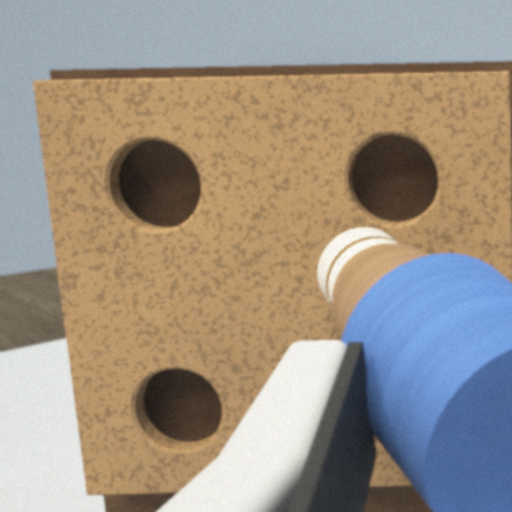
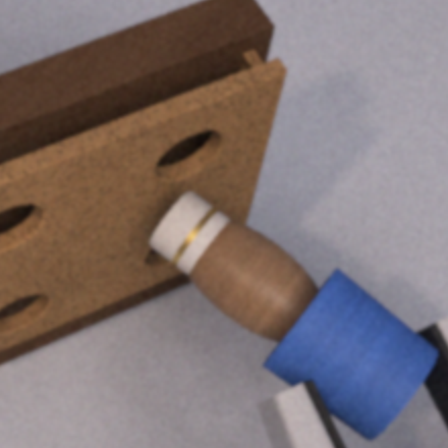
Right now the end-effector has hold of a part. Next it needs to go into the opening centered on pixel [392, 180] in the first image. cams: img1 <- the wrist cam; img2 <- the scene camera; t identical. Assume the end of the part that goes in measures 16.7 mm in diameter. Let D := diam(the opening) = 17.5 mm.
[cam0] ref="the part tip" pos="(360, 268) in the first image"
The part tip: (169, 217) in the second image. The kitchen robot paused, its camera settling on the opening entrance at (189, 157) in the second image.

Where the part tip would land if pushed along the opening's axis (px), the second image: (161, 202)
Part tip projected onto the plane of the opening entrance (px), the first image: (364, 263)
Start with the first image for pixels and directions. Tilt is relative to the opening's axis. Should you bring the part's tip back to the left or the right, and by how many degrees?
The right, 26°
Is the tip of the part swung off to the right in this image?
No.
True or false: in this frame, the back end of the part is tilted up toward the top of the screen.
False
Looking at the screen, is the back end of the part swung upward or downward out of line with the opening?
downward
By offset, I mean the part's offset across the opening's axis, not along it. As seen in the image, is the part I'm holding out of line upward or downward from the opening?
downward
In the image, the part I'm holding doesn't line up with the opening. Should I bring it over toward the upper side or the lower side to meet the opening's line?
upper
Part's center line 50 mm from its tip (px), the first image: (469, 382)
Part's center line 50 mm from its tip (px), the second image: (341, 348)
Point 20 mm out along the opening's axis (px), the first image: (376, 191)
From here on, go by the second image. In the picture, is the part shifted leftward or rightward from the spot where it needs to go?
It's shifted leftward.
